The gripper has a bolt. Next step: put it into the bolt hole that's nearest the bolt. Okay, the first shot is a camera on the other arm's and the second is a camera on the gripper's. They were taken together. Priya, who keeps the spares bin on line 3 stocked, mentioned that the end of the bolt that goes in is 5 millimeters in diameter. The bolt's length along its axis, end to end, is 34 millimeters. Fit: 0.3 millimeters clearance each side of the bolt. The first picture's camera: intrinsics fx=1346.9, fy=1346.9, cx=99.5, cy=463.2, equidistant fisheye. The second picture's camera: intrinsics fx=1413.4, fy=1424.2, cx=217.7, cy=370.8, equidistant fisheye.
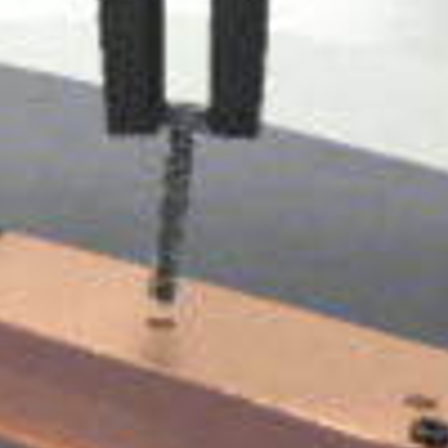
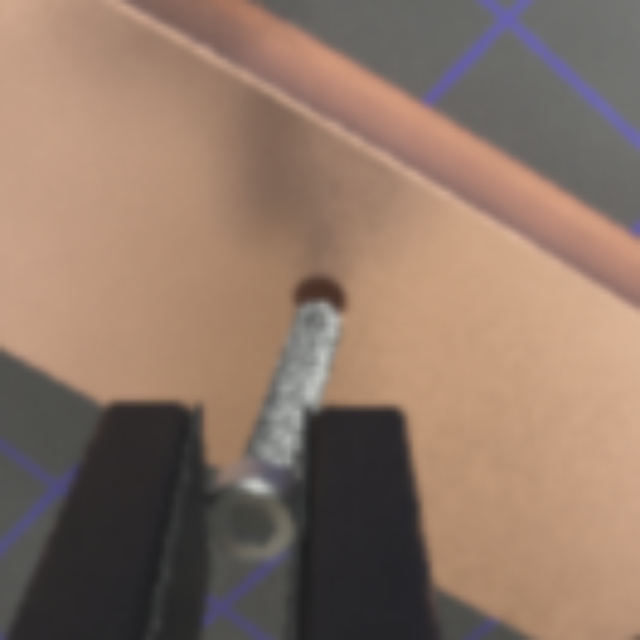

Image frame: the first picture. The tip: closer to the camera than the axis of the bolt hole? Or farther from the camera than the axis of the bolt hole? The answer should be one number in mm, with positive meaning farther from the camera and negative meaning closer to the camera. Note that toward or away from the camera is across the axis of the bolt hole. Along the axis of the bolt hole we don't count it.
0.6

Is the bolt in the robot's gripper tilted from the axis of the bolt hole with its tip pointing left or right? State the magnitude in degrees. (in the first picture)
left, 4°

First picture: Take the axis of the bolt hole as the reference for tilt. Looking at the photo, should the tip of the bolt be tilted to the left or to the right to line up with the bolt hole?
To the right.
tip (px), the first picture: [160, 301]
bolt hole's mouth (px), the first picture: [160, 323]
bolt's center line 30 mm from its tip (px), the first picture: [184, 126]
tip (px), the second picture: [318, 324]
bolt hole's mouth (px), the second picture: [319, 301]
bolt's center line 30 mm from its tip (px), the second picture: [259, 499]
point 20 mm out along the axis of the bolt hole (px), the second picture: [300, 404]
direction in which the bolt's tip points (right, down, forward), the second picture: [0.22, -0.49, 0.84]
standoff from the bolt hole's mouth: 3.7 mm
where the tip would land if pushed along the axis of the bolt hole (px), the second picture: [321, 307]
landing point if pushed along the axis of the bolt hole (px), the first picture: [159, 321]

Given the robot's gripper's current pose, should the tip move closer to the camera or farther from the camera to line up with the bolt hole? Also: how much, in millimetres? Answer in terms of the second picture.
closer, 0.6 mm

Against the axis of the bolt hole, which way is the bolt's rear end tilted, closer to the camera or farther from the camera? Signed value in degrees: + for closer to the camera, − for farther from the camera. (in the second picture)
-1

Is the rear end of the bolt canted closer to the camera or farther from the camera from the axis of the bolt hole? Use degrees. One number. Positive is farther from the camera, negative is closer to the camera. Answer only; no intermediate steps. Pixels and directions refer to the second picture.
1
